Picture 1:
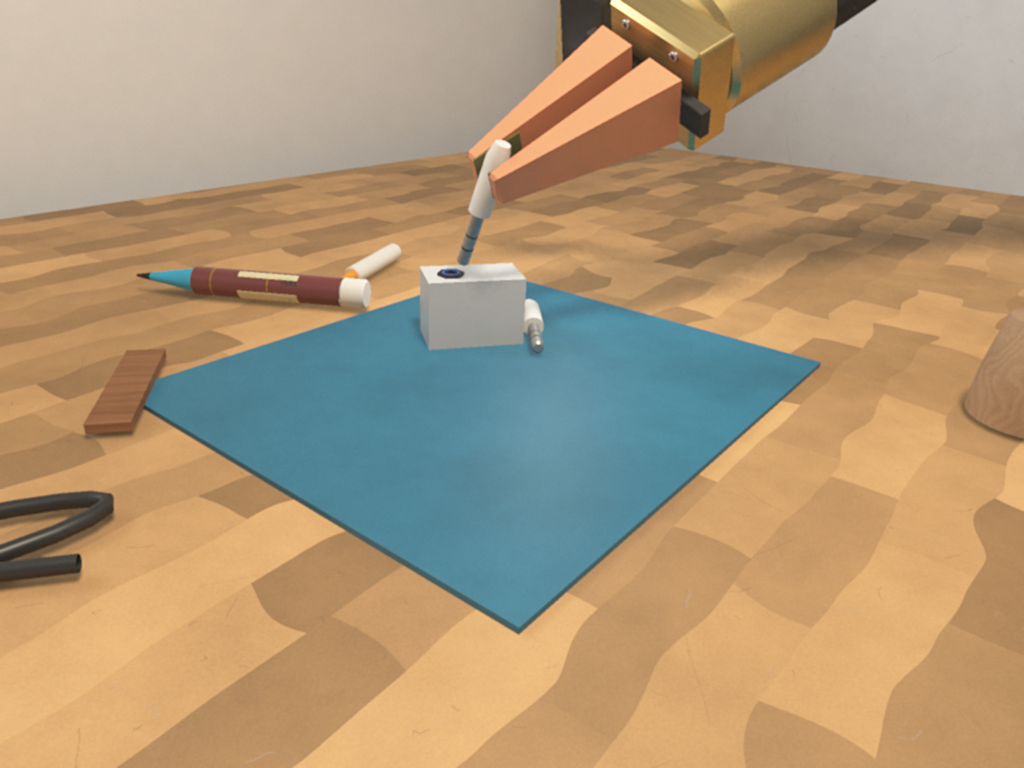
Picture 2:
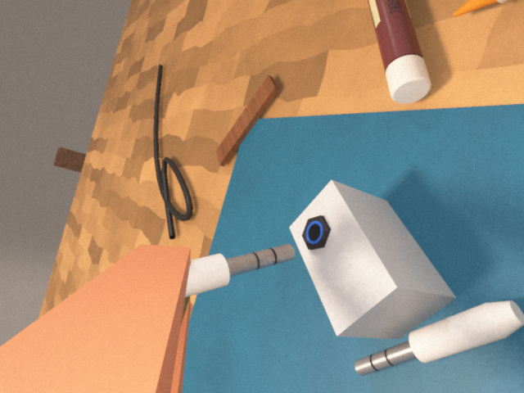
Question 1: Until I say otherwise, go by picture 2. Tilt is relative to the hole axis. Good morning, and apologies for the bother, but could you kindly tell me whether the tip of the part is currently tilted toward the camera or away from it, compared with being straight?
Toward

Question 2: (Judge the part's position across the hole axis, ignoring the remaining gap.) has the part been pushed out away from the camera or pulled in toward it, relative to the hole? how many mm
pushed out away from the camera, 2.5 mm

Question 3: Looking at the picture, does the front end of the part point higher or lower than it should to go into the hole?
higher

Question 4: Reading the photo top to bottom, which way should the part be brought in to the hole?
Toward the top
